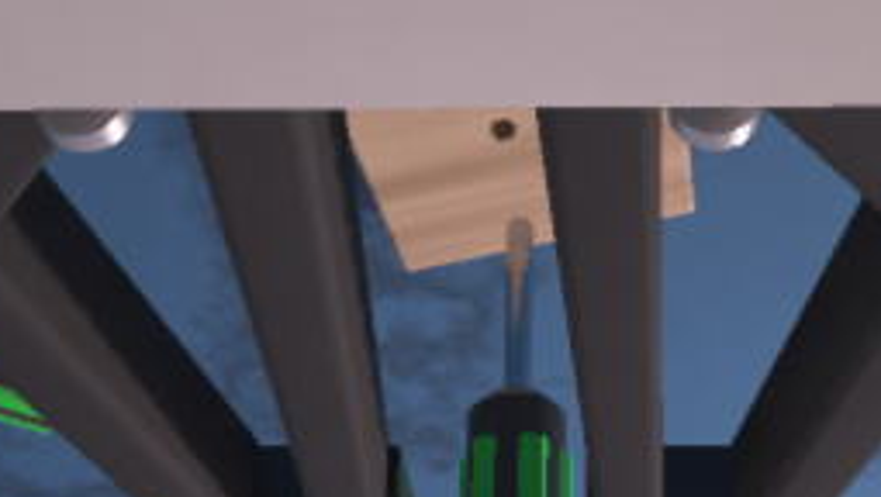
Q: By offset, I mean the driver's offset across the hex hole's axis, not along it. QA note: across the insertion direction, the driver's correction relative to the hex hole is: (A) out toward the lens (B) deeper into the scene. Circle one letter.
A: A
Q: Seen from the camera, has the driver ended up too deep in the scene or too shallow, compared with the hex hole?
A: Too deep
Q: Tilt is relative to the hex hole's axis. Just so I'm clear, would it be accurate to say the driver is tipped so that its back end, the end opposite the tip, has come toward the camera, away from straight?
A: No
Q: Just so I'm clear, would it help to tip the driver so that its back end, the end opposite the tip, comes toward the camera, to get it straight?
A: Yes
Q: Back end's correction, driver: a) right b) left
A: a
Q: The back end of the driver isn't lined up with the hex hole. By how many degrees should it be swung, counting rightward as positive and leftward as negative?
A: +7°
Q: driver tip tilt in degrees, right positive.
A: 7
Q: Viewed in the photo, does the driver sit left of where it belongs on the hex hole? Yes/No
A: No
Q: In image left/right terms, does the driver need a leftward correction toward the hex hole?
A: Yes
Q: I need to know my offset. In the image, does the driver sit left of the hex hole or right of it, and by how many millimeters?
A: Right of it, 1 mm
